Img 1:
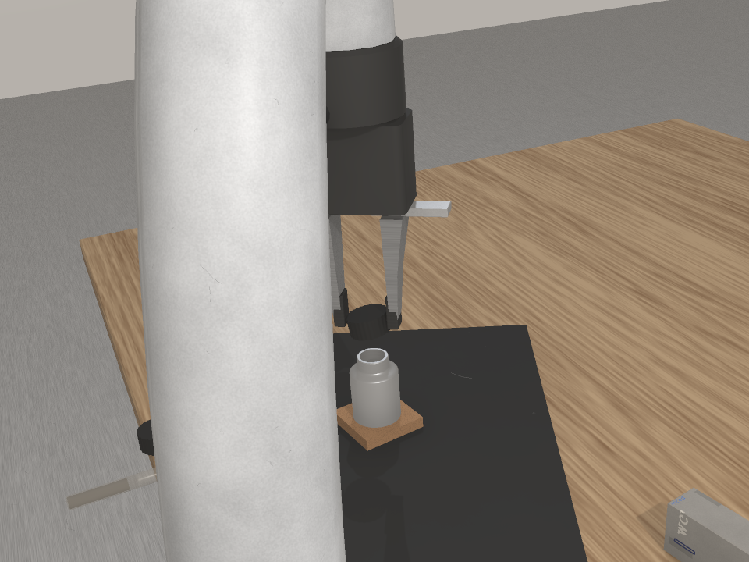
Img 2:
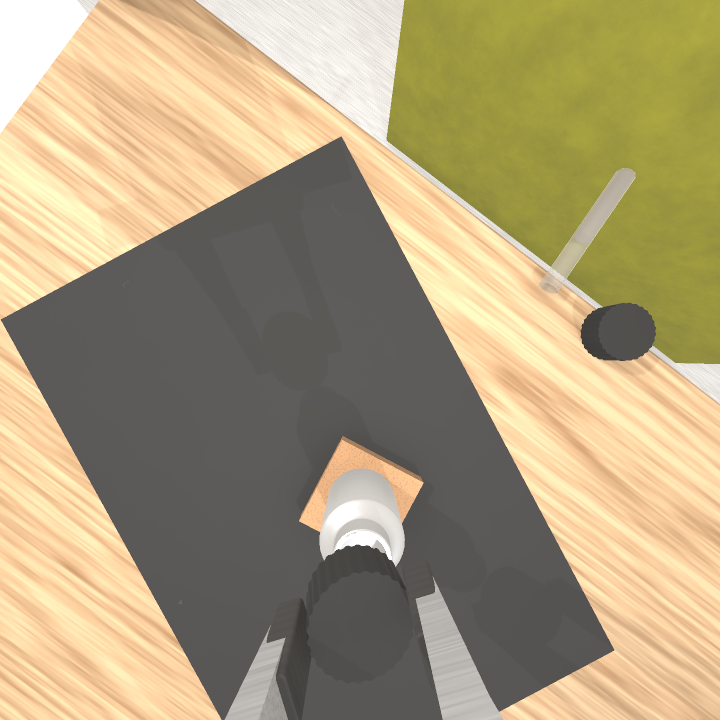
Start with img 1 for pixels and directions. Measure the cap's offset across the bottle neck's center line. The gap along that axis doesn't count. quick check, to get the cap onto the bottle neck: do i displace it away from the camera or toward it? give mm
away from the camera, 5 mm
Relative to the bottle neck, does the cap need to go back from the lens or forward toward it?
Back from the lens, 5 mm.
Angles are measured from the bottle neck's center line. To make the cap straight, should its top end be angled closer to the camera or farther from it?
It should be angled closer to the camera.
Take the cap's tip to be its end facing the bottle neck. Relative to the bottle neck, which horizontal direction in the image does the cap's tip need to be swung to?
Left
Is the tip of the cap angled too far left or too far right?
Too far right
